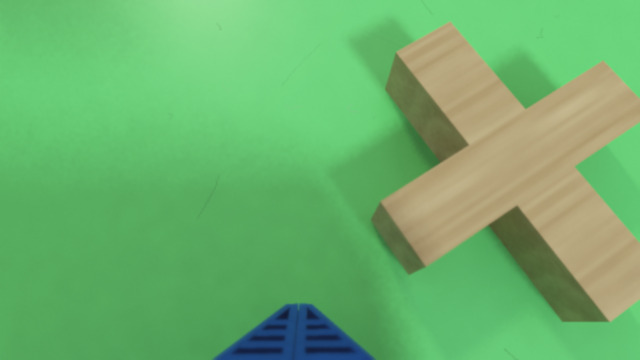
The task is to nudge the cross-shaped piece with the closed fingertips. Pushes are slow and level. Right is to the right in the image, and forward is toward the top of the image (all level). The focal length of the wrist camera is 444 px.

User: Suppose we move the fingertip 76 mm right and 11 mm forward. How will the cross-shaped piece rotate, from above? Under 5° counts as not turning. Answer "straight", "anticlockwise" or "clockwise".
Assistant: anticlockwise
